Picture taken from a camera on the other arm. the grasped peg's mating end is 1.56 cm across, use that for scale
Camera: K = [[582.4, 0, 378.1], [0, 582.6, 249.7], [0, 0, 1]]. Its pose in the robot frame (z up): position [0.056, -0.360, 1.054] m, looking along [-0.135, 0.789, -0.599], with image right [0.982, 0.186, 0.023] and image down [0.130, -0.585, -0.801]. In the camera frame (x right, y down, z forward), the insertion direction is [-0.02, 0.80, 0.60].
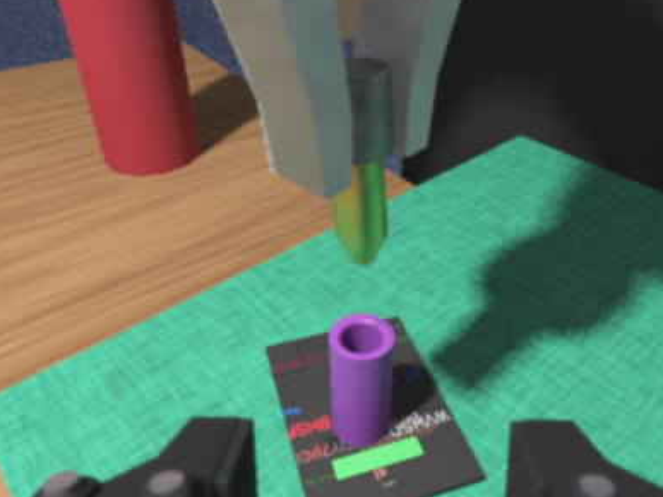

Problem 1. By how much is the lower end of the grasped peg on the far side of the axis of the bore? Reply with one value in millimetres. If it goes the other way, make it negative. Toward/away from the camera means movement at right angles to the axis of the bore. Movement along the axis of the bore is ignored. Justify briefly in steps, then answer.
Tip at (364, 259), bore at (361, 335)
Gap along the axis ≈ 44.5 mm
Pushed straight in, it lands at (363, 359)
Its miss has a component of 23.7 px closer to the camera
Scale that way ≈ 2.04 px/mm
Offset = 23.7 / 2.04 = 11.6 mm
So: -11.6
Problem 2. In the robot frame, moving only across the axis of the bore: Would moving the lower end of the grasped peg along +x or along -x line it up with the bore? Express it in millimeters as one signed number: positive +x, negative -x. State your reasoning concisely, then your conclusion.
Move right ≈ -0.6 mm, along [0.98, 0.20, 0.00]
Move farther from the camera ≈ 11.6 mm, along [-0.20, 0.98, 0.00]
x: -0.6 × 0.98 + 11.6 × -0.2 = -2.9 mm
So: -2.9
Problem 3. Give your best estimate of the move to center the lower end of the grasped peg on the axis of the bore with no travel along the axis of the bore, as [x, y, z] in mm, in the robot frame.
[-2.9, 11.3, 0.0]
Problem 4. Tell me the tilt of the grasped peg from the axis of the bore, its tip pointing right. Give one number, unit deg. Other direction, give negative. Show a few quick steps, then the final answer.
Tip at (364, 259)
50 mm back along its center line: (350, 98)
If it were straight, that would be at (365, 103)
The difference has a component of 15.4 px left
At about 3.9 px/mm, that's 15.4 / 3.9 = 3.9 mm
Its top leans asin(3.9 / 50) = 4° that way, so its tip points right
So: 4
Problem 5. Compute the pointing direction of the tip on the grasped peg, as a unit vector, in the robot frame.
[0.09, -0.06, -0.99]
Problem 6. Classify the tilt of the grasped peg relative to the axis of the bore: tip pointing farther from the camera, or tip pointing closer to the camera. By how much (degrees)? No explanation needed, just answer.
4° closer
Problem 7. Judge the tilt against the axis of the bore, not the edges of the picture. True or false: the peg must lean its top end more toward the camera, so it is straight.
True
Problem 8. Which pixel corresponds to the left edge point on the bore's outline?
(340, 335)
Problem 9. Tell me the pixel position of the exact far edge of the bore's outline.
(361, 320)
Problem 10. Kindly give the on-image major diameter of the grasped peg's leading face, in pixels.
21
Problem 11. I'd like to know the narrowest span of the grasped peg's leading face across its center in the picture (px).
12
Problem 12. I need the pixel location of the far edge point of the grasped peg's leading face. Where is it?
(364, 253)
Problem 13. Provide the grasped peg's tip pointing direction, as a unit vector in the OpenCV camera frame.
[0.06, 0.84, 0.54]
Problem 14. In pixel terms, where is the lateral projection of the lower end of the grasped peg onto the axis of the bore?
(362, 237)
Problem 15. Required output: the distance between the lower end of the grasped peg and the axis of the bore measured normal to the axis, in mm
11.6
